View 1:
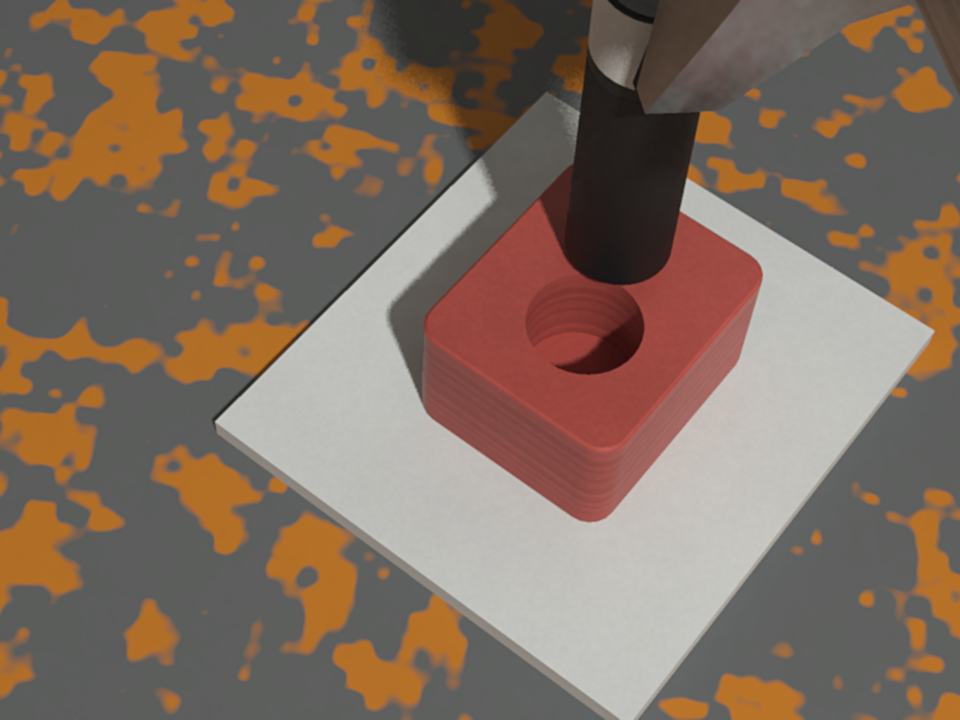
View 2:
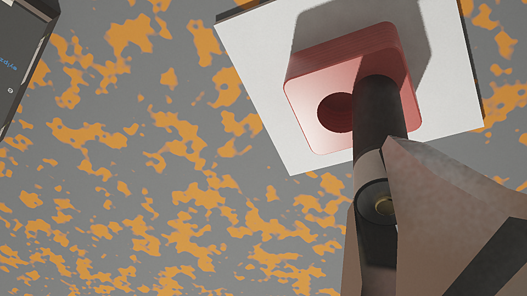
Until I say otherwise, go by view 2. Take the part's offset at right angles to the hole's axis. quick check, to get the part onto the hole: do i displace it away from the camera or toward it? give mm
away from the camera, 6.9 mm

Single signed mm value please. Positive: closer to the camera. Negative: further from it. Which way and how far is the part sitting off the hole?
6.9

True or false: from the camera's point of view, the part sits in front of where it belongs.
True

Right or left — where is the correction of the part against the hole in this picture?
Left

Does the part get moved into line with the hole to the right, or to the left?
left
